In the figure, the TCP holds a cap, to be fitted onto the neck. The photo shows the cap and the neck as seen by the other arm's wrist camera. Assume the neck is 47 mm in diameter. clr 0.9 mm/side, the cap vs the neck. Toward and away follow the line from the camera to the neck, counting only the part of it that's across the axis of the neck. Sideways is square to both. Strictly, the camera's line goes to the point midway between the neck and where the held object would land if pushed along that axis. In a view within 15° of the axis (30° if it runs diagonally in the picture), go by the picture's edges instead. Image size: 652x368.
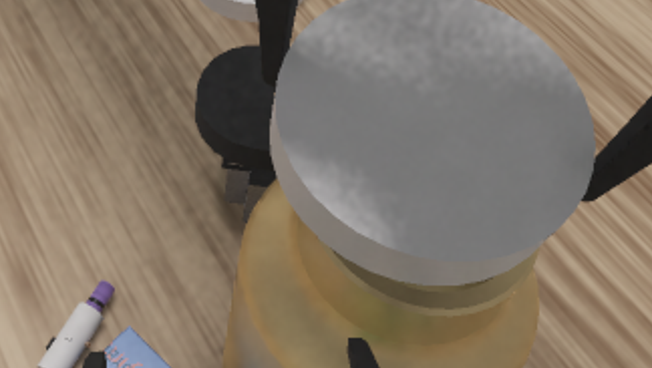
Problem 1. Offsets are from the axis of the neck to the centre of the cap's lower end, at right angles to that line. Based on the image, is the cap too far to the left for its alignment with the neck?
Yes
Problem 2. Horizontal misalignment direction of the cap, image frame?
left
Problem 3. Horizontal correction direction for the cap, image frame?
right
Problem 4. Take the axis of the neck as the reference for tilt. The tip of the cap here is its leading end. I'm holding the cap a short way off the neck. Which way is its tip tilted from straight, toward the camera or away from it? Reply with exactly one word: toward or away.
away
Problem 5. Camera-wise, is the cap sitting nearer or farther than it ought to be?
nearer
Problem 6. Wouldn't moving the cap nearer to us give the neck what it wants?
No
